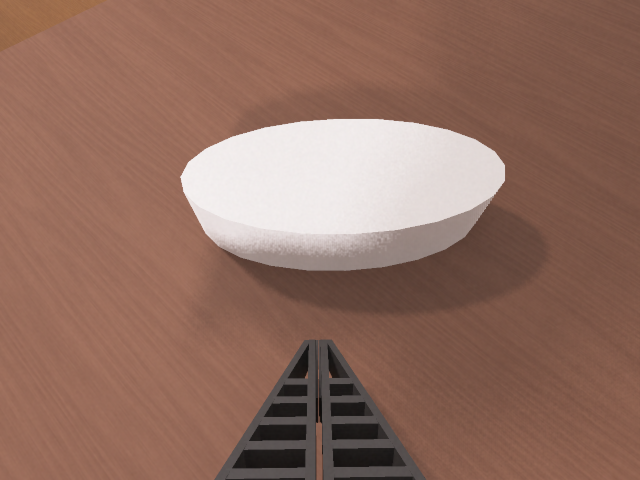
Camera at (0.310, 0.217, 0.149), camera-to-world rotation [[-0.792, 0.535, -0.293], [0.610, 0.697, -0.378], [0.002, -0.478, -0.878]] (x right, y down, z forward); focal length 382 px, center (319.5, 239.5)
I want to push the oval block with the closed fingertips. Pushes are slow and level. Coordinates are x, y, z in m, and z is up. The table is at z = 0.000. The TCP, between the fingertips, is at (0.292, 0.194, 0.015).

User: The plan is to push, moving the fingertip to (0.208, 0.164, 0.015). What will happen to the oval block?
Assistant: It slides, and turns counterclockwise by about 30° (seen from above).

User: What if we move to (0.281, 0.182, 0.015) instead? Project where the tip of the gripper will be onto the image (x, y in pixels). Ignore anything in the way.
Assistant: (324, 307)

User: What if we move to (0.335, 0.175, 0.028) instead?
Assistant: (167, 380)

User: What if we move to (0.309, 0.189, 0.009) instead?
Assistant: (272, 374)
